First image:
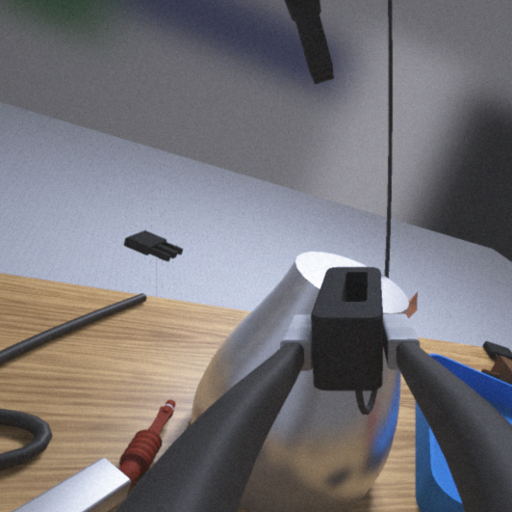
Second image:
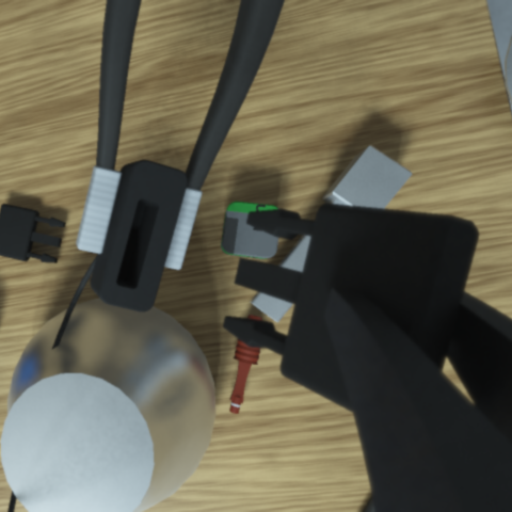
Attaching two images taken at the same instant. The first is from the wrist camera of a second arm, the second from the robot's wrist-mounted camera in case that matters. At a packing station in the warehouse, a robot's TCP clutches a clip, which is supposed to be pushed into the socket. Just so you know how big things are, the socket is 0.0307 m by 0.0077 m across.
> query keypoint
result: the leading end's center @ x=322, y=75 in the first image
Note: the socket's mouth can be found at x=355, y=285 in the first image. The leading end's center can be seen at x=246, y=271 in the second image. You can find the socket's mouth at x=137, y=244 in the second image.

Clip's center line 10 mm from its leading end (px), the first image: x=313, y=39
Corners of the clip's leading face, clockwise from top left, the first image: x=309, y=71, x=333, y=65, x=334, y=78, x=314, y=84
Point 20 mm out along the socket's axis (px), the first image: x=355, y=225
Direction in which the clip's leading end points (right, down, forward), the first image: [0.26, 0.93, 0.25]
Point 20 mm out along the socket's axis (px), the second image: x=153, y=250
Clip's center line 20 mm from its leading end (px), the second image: x=317, y=293
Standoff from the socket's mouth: 64.1 mm
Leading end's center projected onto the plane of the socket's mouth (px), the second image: x=163, y=244
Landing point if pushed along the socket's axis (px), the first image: x=328, y=287

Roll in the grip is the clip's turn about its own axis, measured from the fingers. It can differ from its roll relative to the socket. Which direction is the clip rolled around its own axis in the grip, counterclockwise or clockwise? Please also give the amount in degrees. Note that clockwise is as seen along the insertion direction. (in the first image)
12° clockwise

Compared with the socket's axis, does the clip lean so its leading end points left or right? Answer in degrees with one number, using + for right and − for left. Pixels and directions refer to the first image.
15

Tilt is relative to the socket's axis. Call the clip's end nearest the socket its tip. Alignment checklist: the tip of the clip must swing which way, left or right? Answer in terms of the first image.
left

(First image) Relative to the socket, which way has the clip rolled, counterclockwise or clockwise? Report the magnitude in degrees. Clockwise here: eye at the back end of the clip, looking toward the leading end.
4° counterclockwise

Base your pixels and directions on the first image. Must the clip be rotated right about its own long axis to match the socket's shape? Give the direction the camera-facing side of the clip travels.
No

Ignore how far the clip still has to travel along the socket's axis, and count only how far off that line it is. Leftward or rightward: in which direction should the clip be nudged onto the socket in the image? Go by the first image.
Rightward

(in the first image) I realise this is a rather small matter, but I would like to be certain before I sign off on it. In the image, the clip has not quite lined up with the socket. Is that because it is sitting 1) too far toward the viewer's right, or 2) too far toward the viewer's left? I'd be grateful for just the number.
2

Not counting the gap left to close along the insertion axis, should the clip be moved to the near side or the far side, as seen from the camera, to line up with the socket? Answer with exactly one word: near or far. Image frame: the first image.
far

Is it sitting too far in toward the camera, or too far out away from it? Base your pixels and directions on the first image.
Too far in toward the camera

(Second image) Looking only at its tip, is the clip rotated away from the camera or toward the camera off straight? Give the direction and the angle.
Toward the camera, 15°

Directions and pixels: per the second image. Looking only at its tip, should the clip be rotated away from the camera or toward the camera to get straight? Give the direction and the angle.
Away from the camera, 15°
